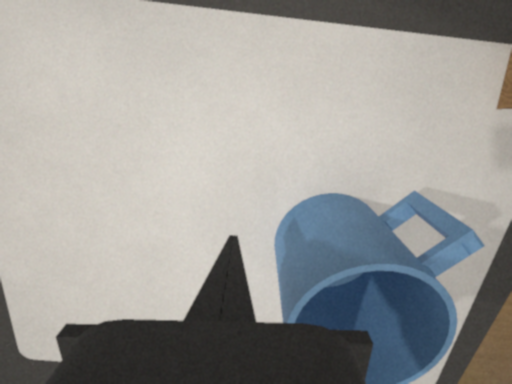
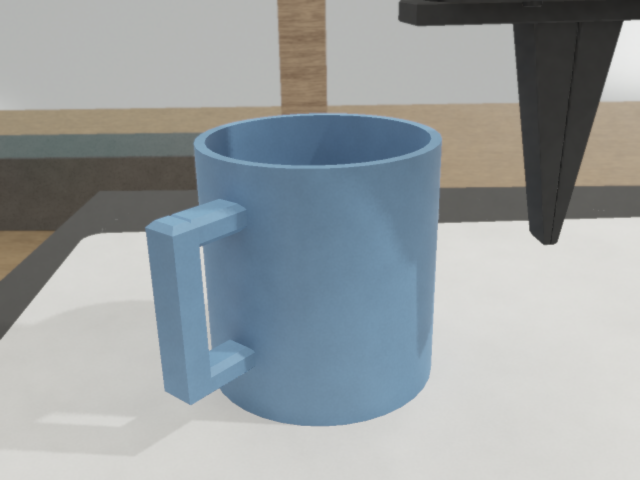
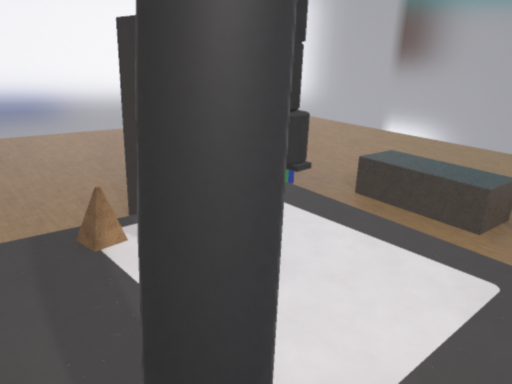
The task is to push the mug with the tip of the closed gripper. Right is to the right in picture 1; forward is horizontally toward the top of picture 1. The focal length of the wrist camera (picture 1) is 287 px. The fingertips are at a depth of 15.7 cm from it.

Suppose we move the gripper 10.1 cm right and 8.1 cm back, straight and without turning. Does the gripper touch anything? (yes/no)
yes

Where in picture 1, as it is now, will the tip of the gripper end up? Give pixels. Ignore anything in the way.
(392, 353)

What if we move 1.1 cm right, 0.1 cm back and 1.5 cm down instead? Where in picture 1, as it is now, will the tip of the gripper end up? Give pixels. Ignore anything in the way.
(254, 232)

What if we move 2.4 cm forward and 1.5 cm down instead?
(234, 192)

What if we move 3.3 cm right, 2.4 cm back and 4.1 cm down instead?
(284, 243)

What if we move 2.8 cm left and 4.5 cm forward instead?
(173, 163)
